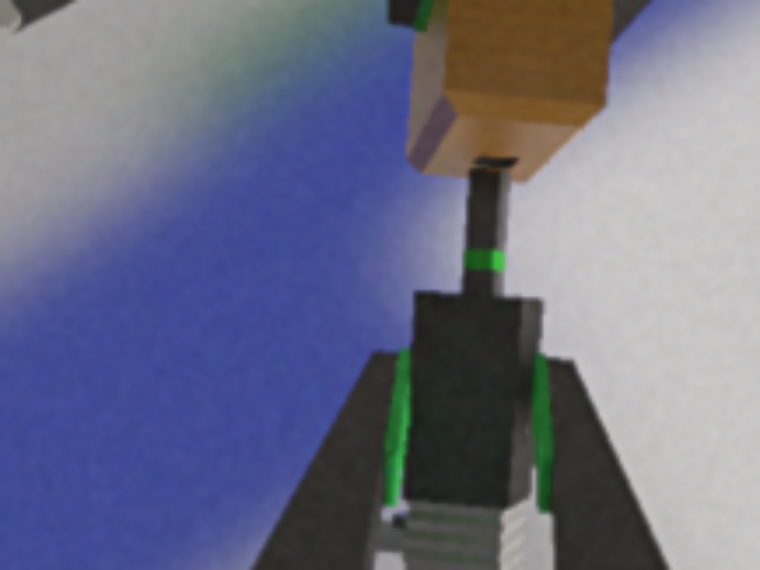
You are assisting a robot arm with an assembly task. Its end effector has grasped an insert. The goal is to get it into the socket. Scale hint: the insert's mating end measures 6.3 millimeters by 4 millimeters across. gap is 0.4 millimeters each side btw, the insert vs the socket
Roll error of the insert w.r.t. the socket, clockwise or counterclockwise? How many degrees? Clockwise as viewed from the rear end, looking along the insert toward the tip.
Can't tell exactly from this view: probably between 2.0° clockwise and 28.0° counterclockwise. A closer look or another angle would help.
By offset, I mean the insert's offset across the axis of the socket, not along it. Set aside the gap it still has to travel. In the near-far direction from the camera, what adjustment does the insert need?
Move it nearer the camera.
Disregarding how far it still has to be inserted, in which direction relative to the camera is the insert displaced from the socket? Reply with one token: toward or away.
away
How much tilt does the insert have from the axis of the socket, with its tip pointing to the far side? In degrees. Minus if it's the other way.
-5.8
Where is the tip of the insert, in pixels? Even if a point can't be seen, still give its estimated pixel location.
[489, 171]
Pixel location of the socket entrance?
[495, 162]
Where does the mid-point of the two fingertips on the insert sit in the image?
[472, 373]
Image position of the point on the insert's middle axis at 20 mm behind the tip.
[477, 346]
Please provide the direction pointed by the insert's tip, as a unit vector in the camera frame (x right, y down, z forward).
[0.07, -1.00, -0.04]
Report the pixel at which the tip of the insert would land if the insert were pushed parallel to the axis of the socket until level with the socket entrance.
[489, 167]
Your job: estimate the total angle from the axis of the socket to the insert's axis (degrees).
5.8
